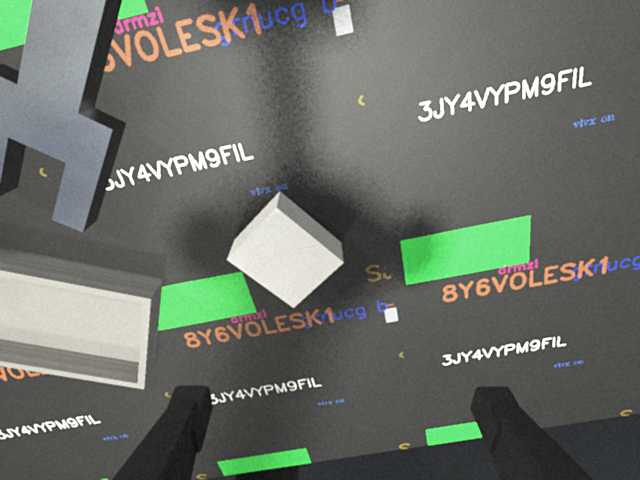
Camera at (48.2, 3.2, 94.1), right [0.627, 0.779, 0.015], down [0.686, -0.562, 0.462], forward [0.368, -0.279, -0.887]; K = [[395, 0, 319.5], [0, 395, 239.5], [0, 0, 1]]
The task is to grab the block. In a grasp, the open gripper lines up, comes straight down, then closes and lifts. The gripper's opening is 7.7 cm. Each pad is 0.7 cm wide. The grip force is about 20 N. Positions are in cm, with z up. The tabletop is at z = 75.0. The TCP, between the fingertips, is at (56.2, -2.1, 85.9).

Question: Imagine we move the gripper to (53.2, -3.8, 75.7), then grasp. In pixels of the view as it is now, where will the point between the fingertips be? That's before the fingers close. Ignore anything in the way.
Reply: (268, 217)

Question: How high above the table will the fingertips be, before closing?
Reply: 0.7 cm

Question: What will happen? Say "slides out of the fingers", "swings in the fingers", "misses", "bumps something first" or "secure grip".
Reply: slides out of the fingers

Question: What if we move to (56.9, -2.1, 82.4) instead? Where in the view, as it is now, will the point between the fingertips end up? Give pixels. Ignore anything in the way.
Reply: (348, 332)

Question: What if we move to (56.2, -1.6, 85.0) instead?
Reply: (353, 367)

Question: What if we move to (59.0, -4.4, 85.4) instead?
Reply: (338, 458)

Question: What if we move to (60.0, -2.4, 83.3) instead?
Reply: (391, 400)

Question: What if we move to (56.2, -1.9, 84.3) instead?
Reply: (344, 353)

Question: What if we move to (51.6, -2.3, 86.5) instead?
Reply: (223, 318)
